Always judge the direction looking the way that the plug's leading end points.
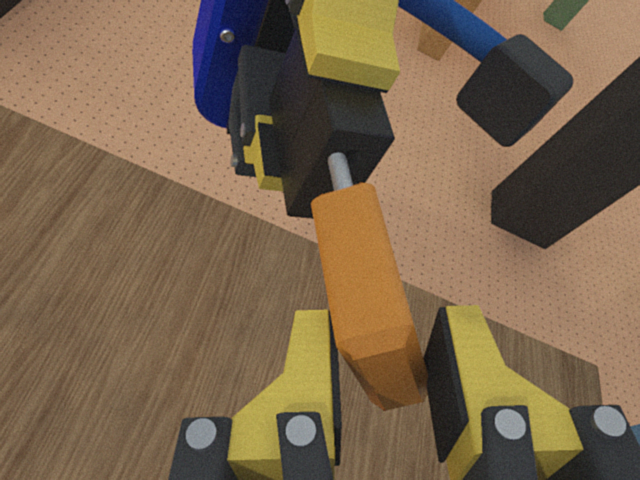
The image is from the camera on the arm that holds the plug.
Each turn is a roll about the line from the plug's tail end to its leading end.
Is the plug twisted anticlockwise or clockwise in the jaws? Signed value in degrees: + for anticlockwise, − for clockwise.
14.4
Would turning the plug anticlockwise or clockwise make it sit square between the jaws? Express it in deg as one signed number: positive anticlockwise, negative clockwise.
-14.4
